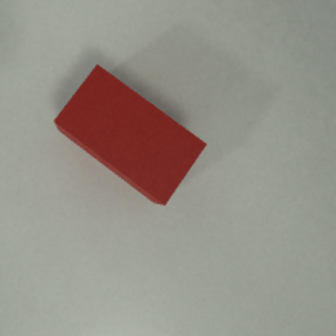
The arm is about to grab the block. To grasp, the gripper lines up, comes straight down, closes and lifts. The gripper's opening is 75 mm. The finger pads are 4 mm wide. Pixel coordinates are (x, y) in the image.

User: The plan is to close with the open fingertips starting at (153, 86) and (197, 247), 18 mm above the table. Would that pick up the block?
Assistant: No.
